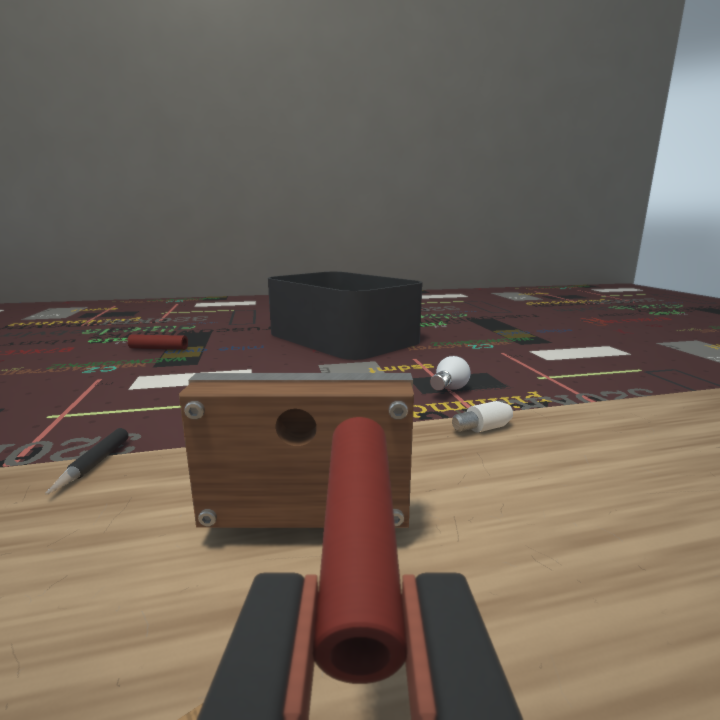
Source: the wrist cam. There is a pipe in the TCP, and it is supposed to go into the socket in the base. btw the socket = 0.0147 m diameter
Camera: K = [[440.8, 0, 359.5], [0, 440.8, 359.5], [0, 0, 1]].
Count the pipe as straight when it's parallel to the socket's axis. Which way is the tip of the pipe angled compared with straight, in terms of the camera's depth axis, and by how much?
Toward the camera, 7°

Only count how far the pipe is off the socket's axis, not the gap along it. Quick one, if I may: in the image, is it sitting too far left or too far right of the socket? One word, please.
right

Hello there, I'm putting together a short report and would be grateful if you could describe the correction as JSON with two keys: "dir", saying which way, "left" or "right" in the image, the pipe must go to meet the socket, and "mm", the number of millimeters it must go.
{"dir": "left", "mm": 19.4}

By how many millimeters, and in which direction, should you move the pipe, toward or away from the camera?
18.4 mm away from the camera
